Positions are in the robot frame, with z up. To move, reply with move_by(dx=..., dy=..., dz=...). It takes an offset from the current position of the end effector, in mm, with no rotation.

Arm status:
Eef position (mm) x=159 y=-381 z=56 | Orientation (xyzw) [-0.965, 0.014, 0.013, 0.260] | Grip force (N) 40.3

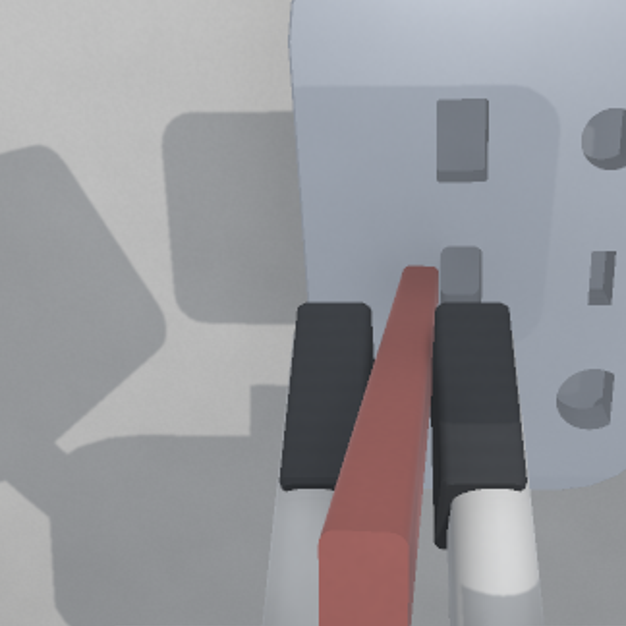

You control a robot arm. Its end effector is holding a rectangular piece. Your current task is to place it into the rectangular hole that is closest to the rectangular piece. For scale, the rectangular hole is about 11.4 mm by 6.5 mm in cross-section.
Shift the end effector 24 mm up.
move_by(dx=0, dy=0, dz=24)
